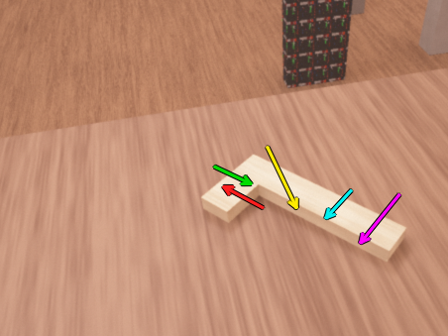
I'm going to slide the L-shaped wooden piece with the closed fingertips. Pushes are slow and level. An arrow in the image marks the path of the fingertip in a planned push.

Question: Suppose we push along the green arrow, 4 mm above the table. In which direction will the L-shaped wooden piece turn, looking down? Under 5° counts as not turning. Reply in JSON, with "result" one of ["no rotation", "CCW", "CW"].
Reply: {"result": "no rotation"}
